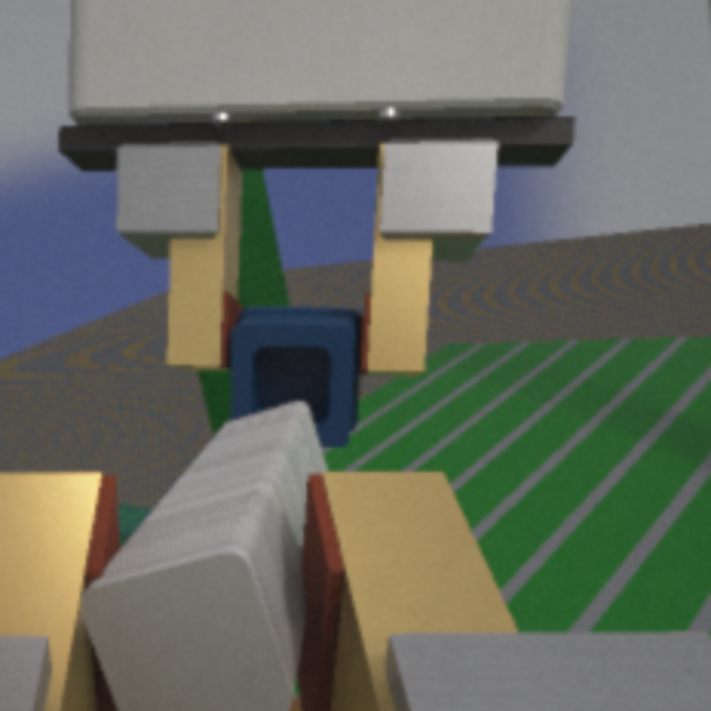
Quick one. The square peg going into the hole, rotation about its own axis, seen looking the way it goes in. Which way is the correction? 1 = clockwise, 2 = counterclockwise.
1
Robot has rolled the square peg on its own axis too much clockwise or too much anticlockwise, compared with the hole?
anticlockwise
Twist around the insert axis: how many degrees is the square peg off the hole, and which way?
19°, counterclockwise
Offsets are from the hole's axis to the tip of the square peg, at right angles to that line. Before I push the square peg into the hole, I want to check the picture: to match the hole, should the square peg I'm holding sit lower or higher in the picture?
higher
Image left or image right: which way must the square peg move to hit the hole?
Image left
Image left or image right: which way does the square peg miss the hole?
Image right
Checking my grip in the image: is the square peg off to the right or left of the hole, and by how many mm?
Right, 2 mm
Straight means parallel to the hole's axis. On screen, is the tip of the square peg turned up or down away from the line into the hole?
down
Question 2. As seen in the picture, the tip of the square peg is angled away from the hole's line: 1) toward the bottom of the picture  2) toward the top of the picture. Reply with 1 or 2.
1
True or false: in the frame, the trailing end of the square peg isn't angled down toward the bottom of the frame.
True
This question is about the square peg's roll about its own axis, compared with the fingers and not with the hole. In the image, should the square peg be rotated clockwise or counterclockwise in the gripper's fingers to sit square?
clockwise
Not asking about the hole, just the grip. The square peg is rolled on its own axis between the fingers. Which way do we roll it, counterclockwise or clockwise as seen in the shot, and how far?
Clockwise, 18°
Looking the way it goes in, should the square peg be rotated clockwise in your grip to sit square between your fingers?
Yes
